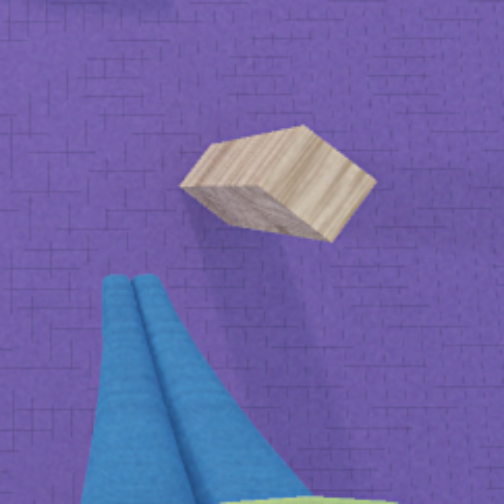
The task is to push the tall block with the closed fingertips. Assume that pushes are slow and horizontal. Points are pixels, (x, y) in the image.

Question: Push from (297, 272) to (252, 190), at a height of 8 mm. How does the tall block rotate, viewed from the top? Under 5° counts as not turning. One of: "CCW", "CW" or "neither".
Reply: CCW
